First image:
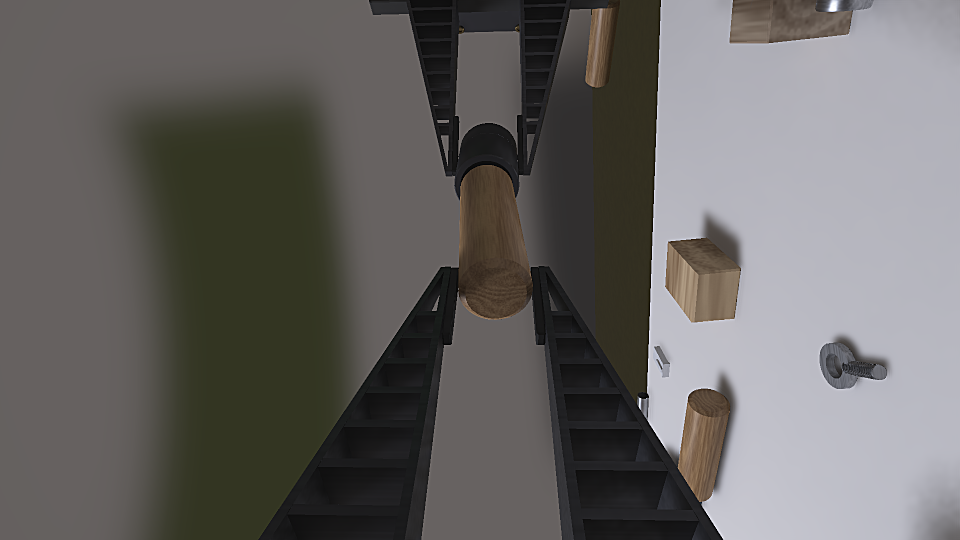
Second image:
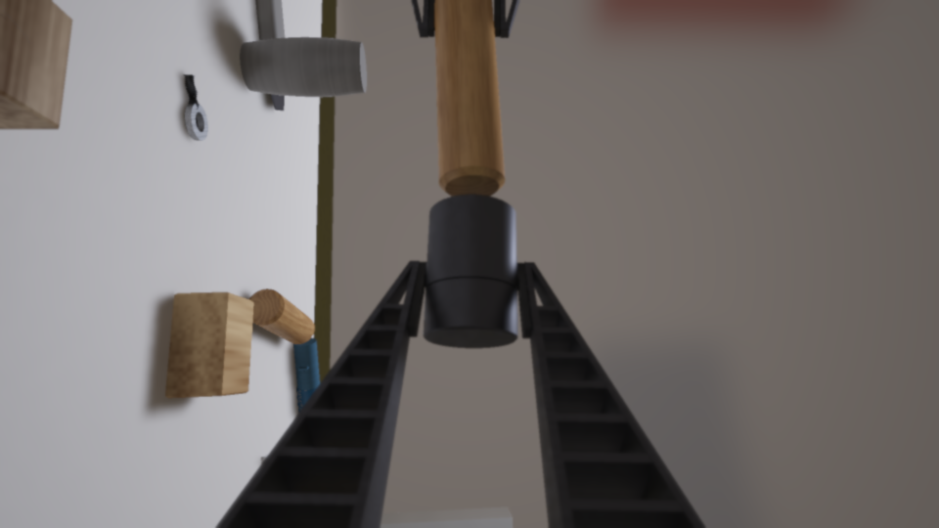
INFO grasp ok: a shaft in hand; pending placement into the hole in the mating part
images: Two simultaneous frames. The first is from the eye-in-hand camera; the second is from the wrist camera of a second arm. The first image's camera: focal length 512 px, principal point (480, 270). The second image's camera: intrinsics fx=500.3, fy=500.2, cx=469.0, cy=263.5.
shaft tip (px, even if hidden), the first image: (486, 188)
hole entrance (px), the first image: (486, 185)
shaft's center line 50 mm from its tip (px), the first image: (491, 247)
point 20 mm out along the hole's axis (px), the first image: (485, 207)
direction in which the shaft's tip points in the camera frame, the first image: [-0.02, -0.53, 0.85]
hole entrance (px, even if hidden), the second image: (472, 214)
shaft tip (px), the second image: (472, 188)
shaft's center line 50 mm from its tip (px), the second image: (466, 61)
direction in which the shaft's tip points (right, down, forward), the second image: [0.04, 0.95, -0.32]
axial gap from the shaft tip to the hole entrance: 8.2 mm
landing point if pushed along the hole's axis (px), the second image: (471, 210)
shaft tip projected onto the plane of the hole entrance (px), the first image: (487, 179)

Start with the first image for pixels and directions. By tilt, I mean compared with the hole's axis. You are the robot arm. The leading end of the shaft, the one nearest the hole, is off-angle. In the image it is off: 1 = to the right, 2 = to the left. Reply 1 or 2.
2

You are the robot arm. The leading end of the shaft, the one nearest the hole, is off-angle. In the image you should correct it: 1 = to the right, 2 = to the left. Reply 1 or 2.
1

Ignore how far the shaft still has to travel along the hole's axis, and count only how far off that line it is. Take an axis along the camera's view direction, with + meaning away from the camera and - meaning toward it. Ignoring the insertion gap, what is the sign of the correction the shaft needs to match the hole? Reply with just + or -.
+

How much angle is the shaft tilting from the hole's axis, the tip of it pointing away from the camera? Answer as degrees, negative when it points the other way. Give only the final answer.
2.5

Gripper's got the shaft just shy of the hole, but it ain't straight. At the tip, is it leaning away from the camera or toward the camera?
Away
